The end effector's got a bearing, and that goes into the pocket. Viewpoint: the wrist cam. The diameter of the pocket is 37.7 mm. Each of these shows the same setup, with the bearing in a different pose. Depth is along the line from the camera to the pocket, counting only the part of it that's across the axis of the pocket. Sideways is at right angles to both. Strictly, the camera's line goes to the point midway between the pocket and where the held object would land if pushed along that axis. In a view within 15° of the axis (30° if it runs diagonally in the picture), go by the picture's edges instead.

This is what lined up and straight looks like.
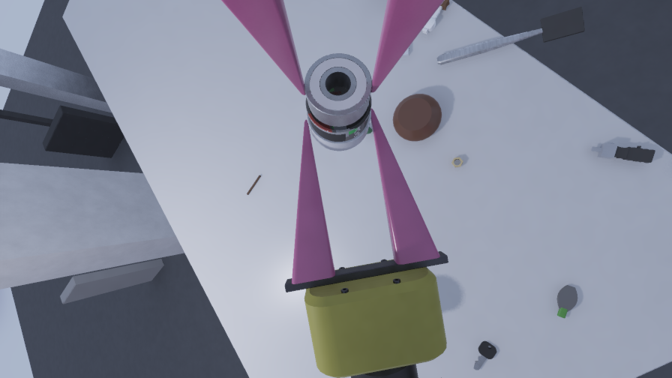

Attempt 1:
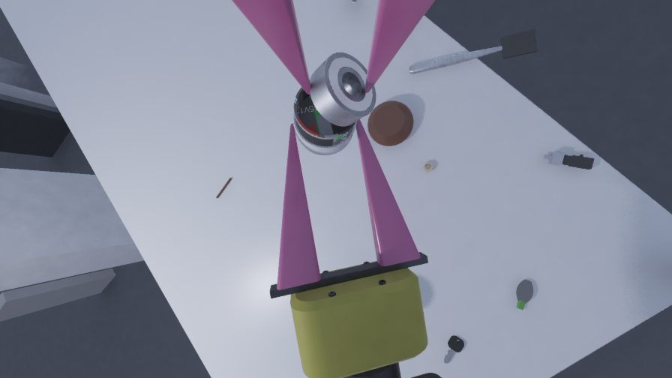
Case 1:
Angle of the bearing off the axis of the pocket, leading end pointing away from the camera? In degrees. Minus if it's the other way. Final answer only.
-7.8
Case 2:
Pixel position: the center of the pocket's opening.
x=326, y=106
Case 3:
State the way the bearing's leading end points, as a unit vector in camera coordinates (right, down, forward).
[-0.59, 0.19, 0.78]

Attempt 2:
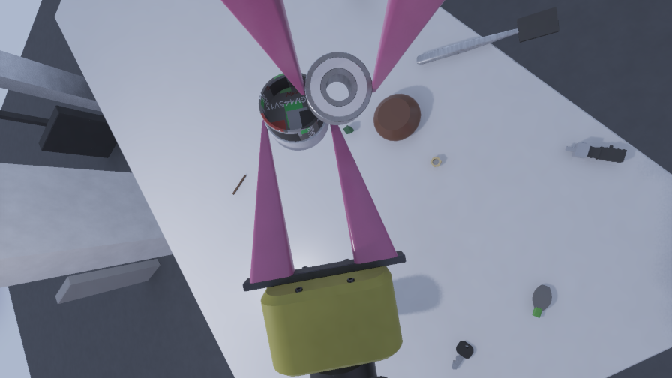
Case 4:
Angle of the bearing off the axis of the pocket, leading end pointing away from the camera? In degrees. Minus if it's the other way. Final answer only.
+16.9
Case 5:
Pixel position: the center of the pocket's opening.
x=291, y=101
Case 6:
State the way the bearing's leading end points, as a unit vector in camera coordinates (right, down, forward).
[-0.06, -0.12, 0.99]

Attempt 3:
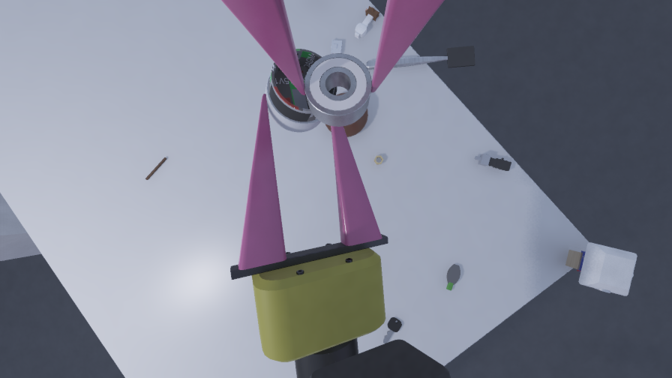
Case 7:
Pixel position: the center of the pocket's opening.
x=305, y=79
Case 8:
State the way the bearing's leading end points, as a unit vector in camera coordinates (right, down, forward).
[0.02, 0.16, 0.99]

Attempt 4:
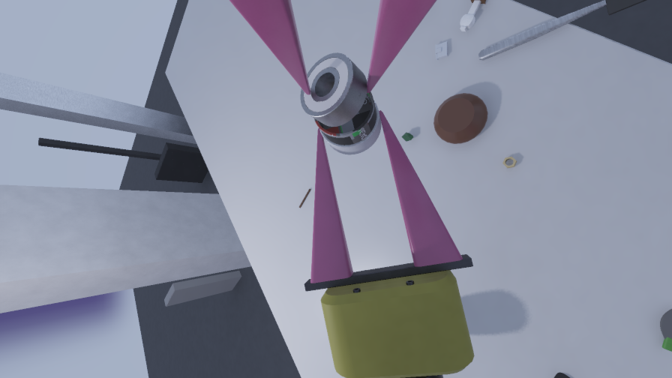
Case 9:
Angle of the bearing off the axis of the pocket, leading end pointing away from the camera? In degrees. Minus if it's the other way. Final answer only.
-8.2
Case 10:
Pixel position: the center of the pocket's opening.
x=342, y=106
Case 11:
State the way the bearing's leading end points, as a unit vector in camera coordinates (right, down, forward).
[0.59, 0.18, 0.79]

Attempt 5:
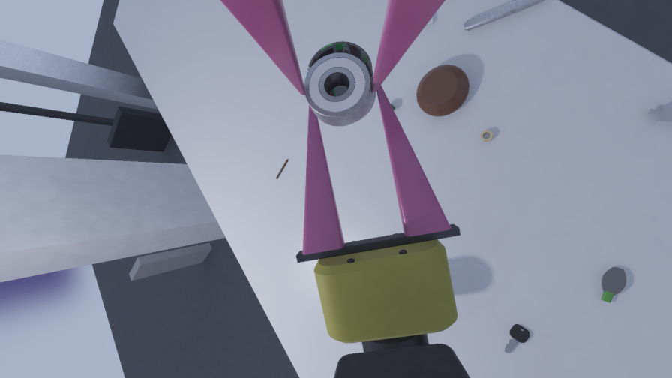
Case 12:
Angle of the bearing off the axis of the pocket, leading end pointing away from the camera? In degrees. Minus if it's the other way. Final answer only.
0.0
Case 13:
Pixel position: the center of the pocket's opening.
x=338, y=72
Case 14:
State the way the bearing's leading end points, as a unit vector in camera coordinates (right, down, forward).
[0.16, 0.11, 0.98]

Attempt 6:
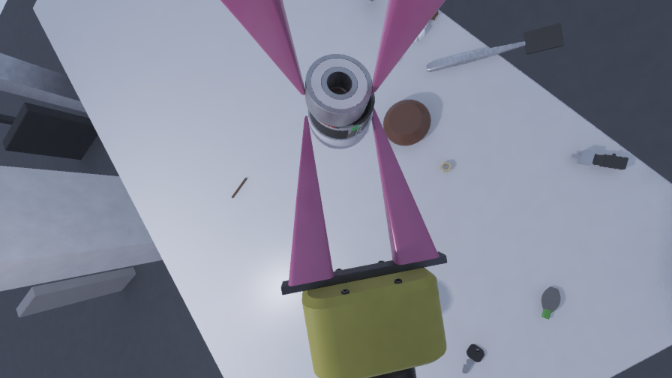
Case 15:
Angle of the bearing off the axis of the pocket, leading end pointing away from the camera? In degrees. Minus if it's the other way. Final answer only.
-2.1
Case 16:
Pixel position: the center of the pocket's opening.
x=341, y=97
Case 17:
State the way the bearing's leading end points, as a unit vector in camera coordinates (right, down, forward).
[-0.12, 0.22, 0.97]

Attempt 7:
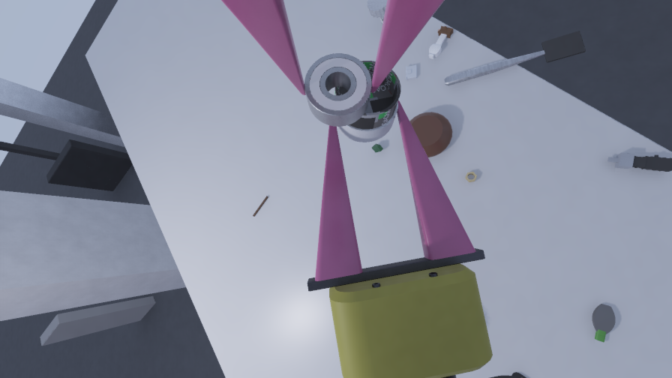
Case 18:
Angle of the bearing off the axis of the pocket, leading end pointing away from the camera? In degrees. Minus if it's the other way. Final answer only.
+8.1
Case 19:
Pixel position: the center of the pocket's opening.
x=367, y=86
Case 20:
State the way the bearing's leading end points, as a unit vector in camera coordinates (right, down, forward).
[0.02, 0.16, 0.99]
